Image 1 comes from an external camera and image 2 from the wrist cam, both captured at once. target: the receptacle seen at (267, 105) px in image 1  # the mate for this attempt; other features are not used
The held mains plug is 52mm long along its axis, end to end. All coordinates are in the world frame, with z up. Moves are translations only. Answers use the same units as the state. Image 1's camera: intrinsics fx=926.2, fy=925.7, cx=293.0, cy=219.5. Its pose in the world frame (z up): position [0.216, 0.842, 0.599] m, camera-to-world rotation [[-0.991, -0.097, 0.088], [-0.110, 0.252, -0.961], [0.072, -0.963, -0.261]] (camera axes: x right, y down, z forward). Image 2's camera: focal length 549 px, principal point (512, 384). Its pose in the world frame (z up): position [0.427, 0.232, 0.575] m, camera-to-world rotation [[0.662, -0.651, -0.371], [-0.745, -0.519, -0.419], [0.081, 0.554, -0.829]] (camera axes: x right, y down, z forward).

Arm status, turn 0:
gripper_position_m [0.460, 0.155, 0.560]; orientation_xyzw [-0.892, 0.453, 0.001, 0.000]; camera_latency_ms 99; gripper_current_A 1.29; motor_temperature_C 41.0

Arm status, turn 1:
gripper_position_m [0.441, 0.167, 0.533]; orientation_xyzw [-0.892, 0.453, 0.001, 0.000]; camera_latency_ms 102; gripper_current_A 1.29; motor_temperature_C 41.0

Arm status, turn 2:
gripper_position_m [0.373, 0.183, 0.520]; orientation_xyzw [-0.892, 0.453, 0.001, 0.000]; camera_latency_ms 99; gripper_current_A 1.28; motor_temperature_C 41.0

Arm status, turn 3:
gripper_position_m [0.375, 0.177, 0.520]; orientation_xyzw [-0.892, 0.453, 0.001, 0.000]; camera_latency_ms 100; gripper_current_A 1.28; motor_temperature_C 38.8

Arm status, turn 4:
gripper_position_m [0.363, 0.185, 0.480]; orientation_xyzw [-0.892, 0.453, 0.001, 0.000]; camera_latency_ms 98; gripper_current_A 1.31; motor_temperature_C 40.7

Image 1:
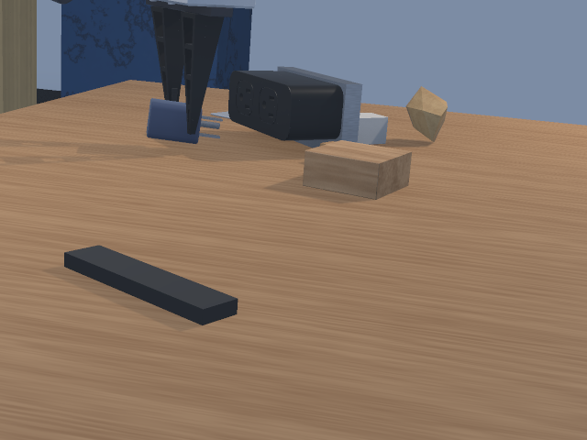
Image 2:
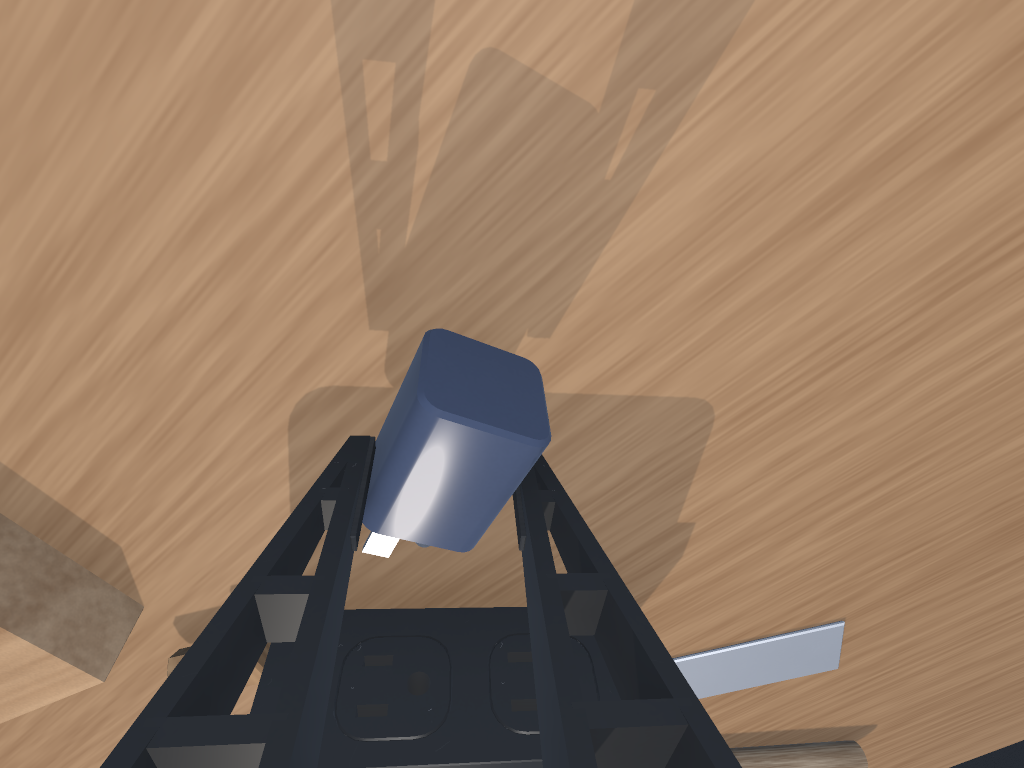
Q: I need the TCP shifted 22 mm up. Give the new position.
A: [0.363, 0.185, 0.502]

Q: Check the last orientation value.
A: [-0.892, 0.453, 0.001, 0.000]

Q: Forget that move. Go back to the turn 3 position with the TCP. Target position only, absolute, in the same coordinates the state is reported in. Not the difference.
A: [0.375, 0.177, 0.520]
